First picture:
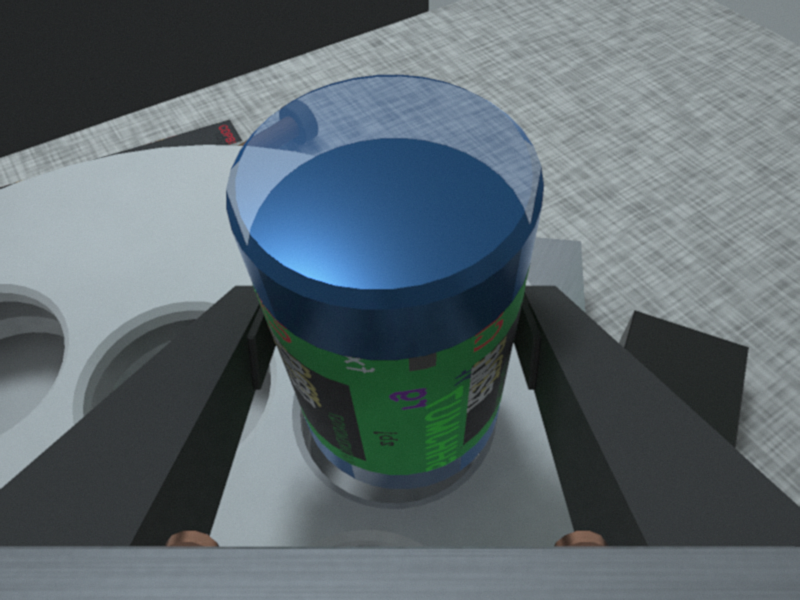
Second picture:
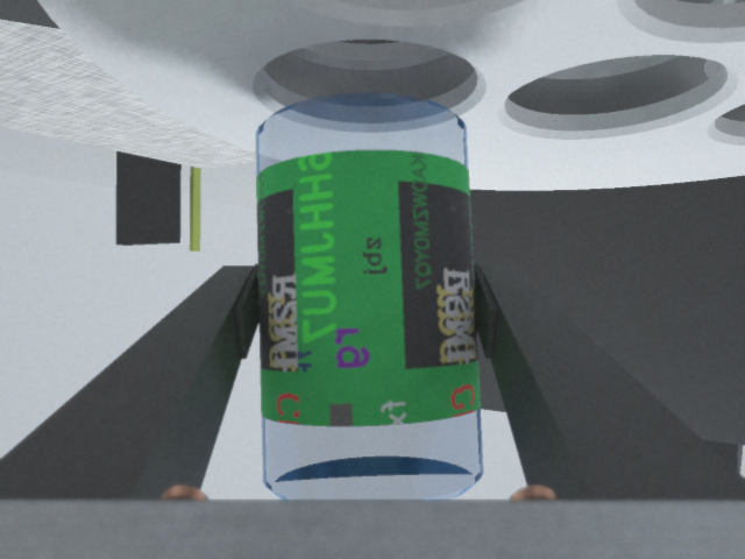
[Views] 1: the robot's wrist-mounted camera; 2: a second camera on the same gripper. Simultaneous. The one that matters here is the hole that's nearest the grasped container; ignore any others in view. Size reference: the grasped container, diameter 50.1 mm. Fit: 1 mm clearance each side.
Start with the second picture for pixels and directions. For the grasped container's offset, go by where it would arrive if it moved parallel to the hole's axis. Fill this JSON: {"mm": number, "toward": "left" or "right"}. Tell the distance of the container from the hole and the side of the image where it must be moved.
{"mm": 2.1, "toward": "right"}
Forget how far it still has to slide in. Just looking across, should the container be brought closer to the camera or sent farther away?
farther away
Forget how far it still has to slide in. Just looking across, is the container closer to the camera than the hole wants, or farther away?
closer
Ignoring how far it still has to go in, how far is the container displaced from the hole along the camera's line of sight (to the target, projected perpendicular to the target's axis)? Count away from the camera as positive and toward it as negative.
-1.6 mm
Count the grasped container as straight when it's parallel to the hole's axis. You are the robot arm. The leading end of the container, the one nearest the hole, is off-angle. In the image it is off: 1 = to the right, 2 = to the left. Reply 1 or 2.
2
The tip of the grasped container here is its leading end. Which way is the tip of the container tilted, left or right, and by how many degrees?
Left, 2 degrees
